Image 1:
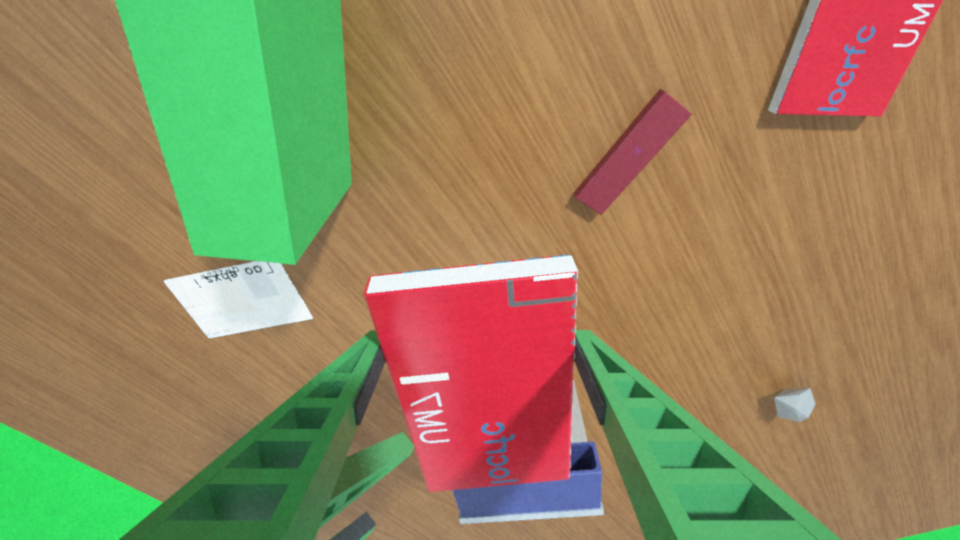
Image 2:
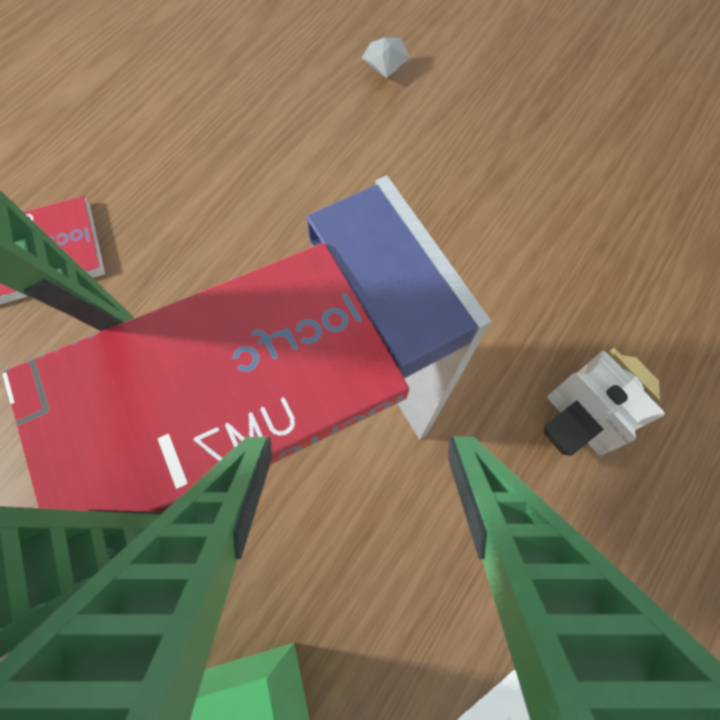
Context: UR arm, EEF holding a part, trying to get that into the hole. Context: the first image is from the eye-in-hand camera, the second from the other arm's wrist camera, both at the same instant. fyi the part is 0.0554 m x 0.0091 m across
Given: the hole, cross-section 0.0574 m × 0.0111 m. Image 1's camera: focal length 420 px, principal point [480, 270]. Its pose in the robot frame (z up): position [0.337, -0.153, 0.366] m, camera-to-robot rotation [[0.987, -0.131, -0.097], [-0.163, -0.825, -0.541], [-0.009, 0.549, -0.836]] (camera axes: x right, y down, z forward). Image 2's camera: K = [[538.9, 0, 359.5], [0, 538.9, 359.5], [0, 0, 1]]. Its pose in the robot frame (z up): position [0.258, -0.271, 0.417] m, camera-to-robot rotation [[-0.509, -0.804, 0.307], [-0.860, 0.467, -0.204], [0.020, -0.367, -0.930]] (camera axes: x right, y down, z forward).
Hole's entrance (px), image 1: [523, 461]
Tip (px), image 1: [497, 474]
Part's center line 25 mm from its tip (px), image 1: [492, 437]
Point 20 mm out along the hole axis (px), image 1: [518, 431]
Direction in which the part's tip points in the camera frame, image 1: [0.10, 0.82, 0.57]
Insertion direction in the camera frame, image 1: [0.14, 0.83, 0.54]
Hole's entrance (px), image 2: [350, 297]
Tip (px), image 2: [363, 317]
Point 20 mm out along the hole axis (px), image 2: [294, 325]
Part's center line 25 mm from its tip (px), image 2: [287, 351]
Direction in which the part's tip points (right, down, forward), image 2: [0.89, -0.41, 0.21]
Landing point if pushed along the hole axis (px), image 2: [367, 315]
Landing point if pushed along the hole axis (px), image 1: [498, 476]

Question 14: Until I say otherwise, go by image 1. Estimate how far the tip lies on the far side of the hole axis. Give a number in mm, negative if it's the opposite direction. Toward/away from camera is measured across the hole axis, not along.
-4.3

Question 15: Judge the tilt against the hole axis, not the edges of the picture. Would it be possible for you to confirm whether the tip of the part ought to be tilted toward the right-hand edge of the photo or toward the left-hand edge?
It ought to be tilted toward the right-hand edge.

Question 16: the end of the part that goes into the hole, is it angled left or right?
left

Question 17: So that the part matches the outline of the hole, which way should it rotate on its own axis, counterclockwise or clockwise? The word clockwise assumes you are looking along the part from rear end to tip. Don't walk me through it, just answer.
Clockwise

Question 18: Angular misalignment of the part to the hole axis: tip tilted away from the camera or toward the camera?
Away

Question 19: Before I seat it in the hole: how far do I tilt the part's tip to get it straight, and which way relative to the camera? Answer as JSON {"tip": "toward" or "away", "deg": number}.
{"tip": "toward", "deg": 1.8}

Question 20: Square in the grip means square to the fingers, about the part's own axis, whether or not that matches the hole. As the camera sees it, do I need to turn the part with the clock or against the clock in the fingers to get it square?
with

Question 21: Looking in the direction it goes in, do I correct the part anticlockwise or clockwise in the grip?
clockwise

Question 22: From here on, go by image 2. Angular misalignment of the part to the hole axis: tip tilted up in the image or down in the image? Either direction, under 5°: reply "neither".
neither
